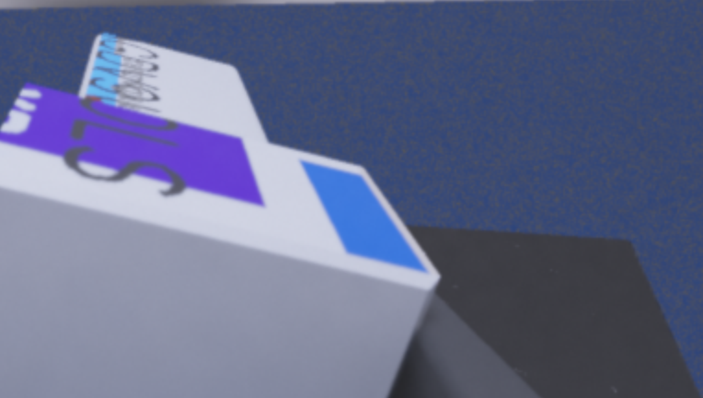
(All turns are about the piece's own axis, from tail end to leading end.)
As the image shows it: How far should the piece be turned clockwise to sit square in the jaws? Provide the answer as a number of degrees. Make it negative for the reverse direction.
-15
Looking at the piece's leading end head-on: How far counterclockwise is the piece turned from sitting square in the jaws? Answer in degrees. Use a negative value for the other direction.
15
